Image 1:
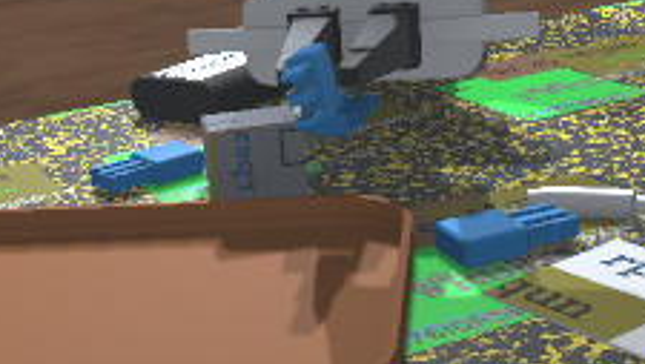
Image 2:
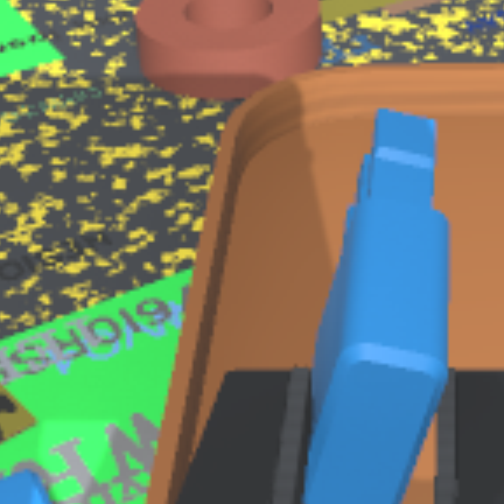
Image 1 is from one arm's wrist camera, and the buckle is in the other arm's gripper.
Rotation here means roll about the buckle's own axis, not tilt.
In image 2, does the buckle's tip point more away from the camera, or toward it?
Away

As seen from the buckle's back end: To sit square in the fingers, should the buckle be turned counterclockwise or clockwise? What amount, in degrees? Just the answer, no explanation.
15° counterclockwise

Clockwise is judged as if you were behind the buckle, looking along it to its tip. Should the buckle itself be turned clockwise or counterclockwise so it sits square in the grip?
Counterclockwise
